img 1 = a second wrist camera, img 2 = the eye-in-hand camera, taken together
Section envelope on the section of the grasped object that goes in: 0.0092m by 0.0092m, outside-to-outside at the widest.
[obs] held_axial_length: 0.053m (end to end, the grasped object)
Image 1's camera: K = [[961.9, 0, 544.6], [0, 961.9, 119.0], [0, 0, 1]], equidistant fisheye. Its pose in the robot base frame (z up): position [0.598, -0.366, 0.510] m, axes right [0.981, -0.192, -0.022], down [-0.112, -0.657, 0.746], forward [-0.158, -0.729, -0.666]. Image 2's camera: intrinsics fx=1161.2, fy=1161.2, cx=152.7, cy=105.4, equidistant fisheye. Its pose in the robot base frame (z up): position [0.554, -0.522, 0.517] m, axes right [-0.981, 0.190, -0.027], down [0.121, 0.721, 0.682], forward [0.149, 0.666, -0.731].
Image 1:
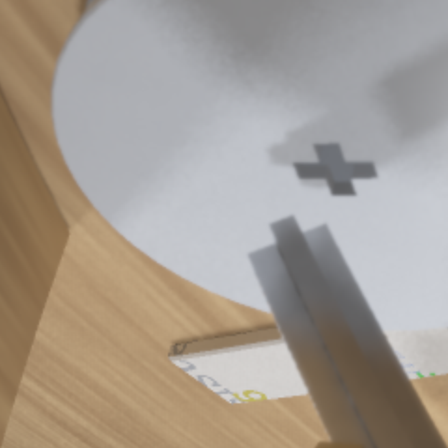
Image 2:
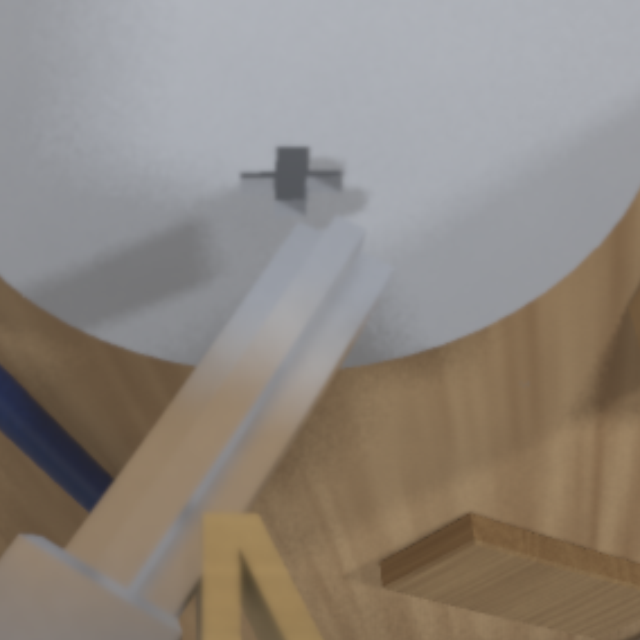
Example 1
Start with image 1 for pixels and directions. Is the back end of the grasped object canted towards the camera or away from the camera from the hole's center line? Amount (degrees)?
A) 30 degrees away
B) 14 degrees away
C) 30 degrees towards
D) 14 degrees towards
D
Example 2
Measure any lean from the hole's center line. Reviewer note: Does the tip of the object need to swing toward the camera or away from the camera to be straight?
The tip needs to swing 14° toward the camera.
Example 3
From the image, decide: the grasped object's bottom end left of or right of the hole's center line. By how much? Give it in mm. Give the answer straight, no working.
Left, 3 mm
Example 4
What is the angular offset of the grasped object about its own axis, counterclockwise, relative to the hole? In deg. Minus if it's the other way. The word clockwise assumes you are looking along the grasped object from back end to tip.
-5
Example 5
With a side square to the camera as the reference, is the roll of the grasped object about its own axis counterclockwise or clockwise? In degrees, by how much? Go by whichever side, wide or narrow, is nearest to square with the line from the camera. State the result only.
Clockwise, 6 degrees
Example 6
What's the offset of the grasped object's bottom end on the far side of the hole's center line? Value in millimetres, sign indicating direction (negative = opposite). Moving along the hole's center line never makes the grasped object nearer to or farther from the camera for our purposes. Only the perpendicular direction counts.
2
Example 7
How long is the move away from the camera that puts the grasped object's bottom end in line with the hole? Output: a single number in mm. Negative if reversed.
-2
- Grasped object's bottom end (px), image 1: (289, 246)
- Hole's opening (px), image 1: (335, 170)
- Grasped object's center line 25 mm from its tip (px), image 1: (380, 430)
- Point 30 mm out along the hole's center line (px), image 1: (290, 415)
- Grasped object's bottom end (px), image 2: (343, 254)
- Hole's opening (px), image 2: (291, 182)
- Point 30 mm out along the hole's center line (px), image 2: (311, 469)
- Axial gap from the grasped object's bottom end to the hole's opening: 10 mm
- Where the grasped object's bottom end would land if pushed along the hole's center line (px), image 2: (334, 173)
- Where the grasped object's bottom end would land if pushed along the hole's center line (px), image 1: (304, 177)
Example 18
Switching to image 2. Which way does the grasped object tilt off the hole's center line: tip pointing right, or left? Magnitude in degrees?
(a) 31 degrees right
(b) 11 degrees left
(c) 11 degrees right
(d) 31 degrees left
a
